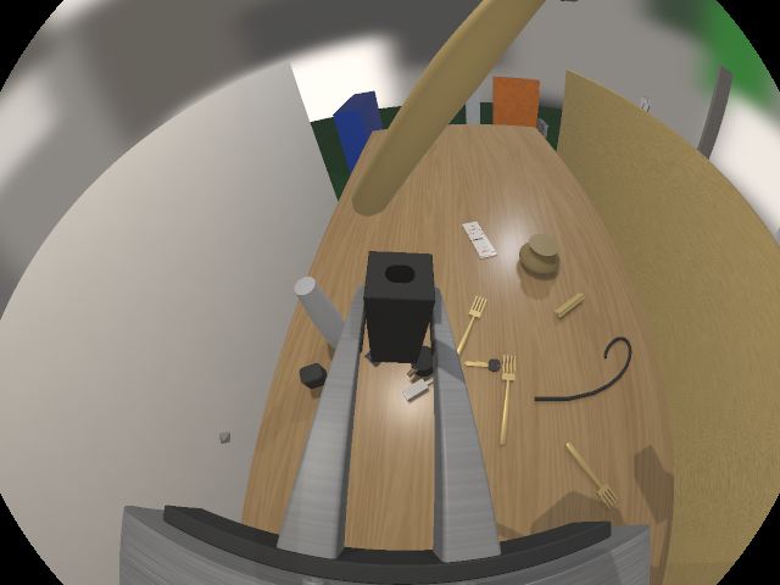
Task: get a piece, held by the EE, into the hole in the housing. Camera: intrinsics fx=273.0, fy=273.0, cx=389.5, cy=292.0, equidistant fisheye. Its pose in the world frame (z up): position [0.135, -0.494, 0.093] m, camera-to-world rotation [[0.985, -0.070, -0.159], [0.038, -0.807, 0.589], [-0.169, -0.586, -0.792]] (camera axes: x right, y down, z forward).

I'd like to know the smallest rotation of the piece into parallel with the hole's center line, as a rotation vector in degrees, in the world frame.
[-9, -25, 1]
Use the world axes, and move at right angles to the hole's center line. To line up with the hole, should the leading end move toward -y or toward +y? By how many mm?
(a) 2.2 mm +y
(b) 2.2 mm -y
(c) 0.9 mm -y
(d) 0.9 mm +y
a
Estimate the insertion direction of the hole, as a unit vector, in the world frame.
[-0.19, 0.03, -0.98]
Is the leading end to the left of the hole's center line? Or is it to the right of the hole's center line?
left
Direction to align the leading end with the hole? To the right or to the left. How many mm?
right, 11.8 mm
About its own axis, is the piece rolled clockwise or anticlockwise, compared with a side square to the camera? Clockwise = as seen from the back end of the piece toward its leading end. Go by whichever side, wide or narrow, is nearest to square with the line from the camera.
anticlockwise
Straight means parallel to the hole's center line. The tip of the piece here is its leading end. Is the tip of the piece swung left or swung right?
It's swung left.
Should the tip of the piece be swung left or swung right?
It should be swung right.
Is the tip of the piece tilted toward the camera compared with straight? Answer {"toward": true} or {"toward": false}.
{"toward": false}
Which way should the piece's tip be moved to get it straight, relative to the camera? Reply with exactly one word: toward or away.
toward
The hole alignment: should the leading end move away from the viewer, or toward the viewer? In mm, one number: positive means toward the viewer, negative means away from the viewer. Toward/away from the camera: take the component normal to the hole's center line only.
-1.6
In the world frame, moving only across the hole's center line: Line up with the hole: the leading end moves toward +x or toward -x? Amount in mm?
+x, 11.5 mm
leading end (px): (363, 209)
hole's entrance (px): (400, 273)
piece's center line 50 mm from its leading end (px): (472, 51)
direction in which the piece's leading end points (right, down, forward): [-0.43, 0.37, 0.82]
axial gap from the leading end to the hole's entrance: 31.1 mm
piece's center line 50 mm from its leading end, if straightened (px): (354, 18)
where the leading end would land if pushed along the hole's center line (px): (368, 277)
